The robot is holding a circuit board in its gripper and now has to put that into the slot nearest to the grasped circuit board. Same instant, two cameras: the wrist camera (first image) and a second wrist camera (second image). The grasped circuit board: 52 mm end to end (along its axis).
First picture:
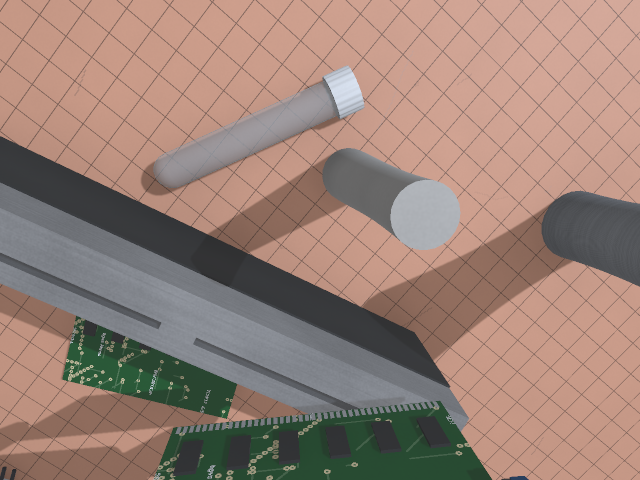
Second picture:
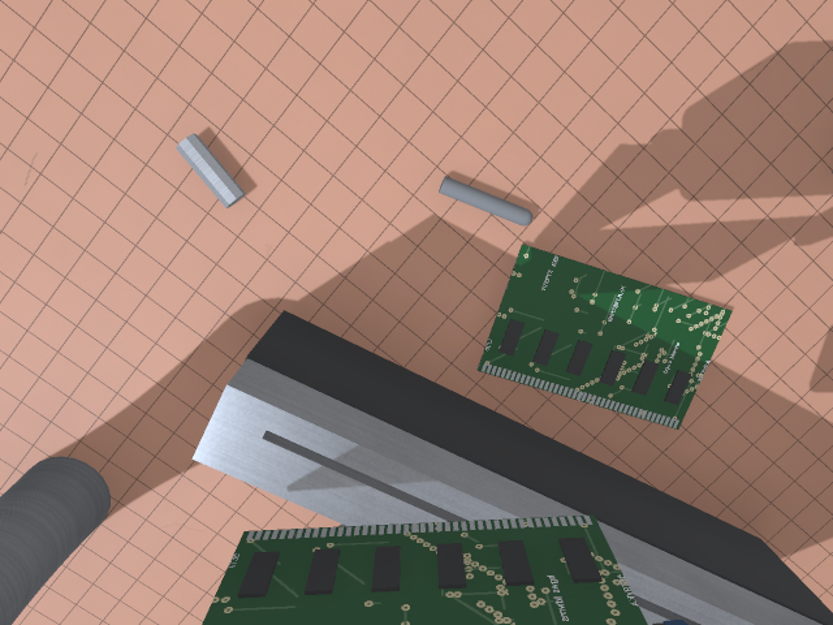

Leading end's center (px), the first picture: (309, 415)
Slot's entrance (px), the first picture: (310, 391)
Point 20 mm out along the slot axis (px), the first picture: (313, 425)
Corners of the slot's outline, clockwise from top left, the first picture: (199, 338), (416, 433), (412, 439), (195, 345)
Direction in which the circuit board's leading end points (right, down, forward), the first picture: [-0.09, -0.19, 0.98]
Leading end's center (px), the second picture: (418, 525)
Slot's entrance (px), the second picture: (414, 501)
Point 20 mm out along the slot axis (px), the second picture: (416, 547)
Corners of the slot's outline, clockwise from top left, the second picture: (270, 431), (553, 558), (548, 565), (265, 440)
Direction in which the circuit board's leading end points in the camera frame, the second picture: [0.00, -0.27, 0.96]
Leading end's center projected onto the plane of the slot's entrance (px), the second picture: (417, 497)
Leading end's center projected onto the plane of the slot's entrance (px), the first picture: (308, 394)

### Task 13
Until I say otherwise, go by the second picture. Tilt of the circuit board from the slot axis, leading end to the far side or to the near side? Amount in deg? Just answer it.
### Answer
Near side, 1°

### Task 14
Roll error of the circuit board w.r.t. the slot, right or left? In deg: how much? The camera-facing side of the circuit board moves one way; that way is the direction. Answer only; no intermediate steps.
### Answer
Left, 30°

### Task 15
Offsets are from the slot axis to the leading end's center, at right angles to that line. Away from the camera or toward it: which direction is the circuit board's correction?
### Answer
Away from the camera.

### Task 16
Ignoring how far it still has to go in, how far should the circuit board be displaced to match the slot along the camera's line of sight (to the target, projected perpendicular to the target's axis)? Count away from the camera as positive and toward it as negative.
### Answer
+1.2 mm

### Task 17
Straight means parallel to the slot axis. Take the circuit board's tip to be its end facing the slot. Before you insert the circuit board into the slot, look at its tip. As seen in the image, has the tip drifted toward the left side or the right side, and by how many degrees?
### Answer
The right side, 2 degrees

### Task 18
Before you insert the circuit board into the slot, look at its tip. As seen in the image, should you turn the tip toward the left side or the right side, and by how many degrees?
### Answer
The left side, 2 degrees

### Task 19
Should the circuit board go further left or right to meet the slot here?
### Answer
left

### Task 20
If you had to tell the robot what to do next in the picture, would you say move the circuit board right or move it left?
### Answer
I'd say move it left.

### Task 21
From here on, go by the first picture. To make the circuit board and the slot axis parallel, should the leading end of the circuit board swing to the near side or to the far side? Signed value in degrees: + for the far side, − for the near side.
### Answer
-1
